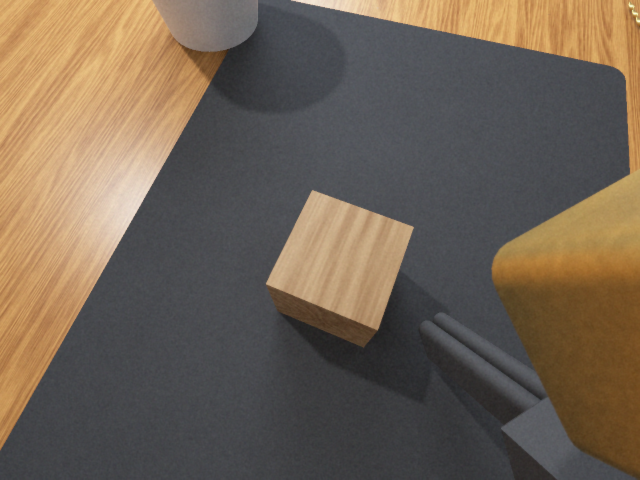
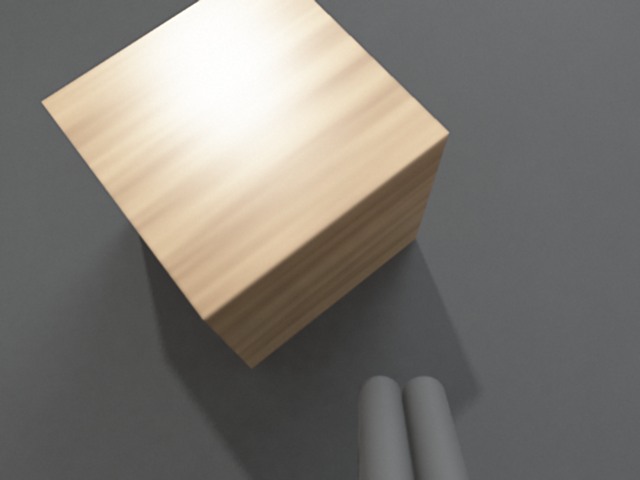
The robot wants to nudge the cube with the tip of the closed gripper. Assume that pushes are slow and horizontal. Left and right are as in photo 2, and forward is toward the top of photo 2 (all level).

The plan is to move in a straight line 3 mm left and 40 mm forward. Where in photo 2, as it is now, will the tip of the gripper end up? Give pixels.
(376, 216)

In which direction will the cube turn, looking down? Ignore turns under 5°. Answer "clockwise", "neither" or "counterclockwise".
counterclockwise

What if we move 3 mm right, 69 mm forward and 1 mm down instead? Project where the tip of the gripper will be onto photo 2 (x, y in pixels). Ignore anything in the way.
(398, 97)
